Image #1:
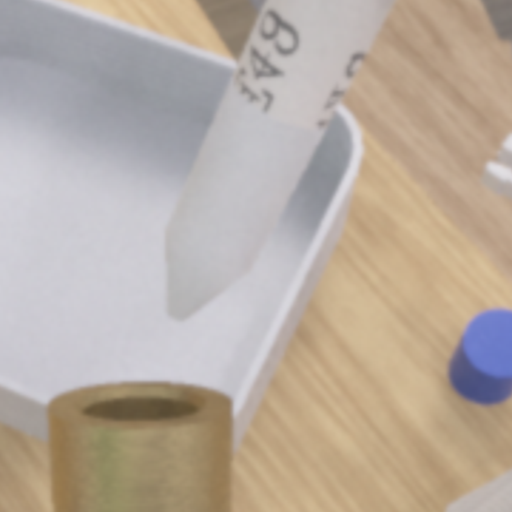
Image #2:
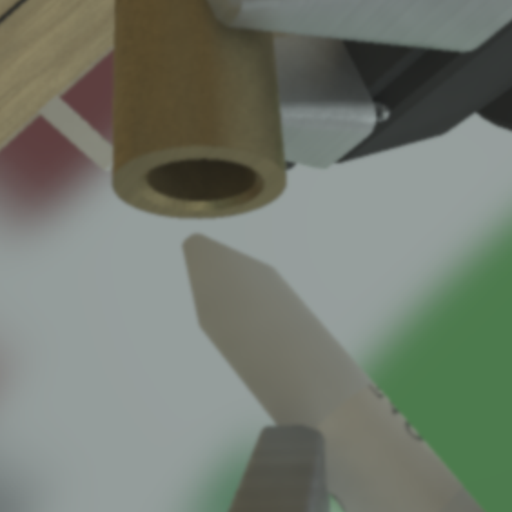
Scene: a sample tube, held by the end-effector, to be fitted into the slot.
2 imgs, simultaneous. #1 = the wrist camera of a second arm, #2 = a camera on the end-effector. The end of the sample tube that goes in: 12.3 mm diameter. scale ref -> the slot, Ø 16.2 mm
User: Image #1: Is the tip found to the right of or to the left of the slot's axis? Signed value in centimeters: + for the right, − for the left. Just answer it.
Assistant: 0.5
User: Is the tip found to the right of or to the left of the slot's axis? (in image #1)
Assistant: right
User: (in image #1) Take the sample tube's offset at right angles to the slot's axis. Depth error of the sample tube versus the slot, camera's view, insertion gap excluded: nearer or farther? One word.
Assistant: farther
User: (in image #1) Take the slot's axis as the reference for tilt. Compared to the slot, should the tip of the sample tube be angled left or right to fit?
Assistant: Right.
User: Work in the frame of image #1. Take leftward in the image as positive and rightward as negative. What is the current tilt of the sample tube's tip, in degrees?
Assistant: 22°
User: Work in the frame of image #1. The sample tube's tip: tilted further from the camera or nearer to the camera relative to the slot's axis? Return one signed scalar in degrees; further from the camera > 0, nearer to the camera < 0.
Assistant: 26
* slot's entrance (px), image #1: (140, 402)
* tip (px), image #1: (176, 313)
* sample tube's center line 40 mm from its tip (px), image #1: (315, 29)
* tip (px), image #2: (191, 240)
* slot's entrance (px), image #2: (203, 186)
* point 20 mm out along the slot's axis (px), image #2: (208, 312)
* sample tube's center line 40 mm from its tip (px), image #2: (380, 470)
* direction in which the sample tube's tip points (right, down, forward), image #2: [-0.67, -0.68, 0.29]
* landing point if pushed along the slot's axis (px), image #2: (189, 167)
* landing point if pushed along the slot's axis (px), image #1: (176, 394)
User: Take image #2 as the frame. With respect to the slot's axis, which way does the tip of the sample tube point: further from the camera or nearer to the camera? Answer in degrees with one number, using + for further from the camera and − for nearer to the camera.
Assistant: 12
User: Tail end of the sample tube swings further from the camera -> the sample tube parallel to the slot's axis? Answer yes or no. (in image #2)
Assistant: yes
